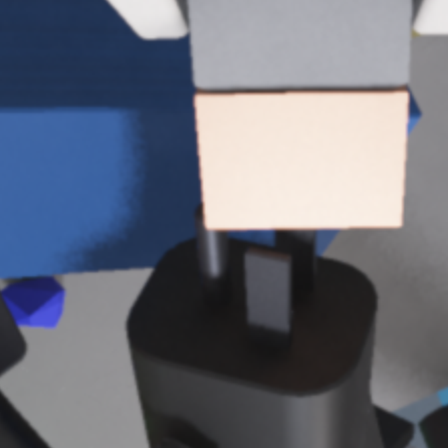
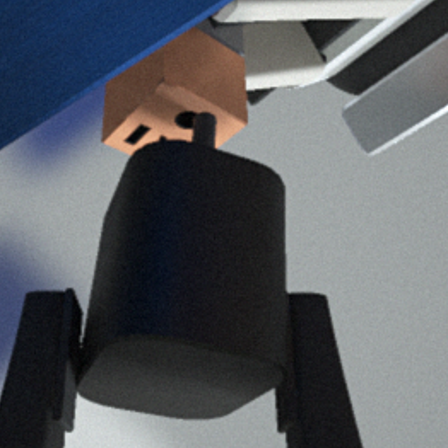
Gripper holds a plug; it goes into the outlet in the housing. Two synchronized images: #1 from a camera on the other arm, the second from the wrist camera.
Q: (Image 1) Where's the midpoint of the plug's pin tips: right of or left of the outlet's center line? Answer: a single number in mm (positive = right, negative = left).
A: -8.0

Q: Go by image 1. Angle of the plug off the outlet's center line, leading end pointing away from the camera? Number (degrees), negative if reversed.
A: -6

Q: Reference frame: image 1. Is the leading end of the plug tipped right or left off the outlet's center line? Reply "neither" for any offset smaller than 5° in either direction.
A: neither

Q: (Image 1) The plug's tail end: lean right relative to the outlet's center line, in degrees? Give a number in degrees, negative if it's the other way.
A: -1

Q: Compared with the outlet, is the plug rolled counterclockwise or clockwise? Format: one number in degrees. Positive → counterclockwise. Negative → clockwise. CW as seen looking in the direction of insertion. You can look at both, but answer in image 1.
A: 17
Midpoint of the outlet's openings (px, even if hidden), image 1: x=302, y=180
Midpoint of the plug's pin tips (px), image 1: x=248, y=216
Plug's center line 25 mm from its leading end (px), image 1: x=253, y=333
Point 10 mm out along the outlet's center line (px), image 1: x=303, y=238
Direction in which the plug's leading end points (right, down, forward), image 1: [-0.01, -0.71, -0.71]
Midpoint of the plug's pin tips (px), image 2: x=195, y=137
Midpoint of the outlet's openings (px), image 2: x=173, y=134
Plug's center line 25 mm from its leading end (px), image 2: x=186, y=234
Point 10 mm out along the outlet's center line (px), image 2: x=172, y=170
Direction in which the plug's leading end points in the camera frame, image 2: [0.07, -0.88, 0.48]
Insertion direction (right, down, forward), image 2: [0.00, -0.91, 0.41]
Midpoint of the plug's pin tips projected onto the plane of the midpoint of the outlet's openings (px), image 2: x=194, y=115
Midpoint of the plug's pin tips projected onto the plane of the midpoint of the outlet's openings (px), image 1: x=246, y=182
